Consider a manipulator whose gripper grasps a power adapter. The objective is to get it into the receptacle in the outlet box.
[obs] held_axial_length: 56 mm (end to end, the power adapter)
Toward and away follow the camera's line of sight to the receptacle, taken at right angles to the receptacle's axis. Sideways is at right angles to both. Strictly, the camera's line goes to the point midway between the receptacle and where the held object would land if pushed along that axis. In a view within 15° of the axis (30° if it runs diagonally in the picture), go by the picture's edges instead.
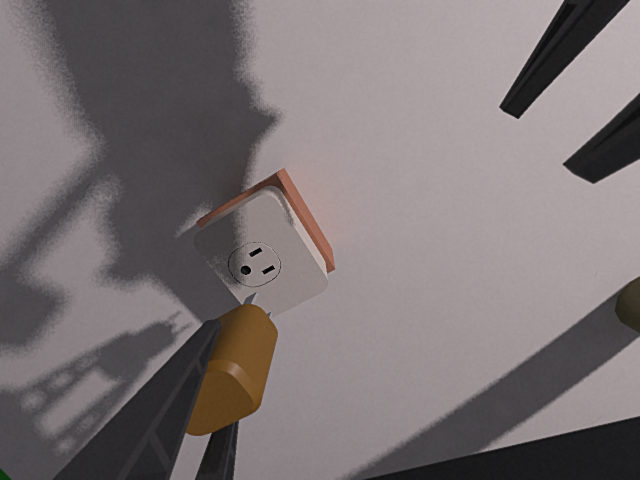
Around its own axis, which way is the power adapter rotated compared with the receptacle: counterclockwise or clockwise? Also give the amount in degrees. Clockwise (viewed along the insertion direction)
Counterclockwise, 1°
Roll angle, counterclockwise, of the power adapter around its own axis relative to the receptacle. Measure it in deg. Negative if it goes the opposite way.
1
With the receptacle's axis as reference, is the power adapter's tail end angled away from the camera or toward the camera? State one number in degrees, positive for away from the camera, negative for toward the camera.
-4
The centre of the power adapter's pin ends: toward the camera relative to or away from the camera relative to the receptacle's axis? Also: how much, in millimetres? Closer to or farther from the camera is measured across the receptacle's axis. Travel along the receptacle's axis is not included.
Away, 12 mm
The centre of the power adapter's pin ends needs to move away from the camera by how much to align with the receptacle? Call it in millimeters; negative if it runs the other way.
-12
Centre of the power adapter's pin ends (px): (251, 309)
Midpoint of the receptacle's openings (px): (254, 265)
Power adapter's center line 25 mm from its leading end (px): (236, 341)
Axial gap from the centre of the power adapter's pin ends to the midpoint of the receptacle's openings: 23 mm
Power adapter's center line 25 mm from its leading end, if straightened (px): (240, 346)
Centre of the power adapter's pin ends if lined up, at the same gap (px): (246, 287)
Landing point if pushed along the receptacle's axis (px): (258, 285)
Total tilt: 6°
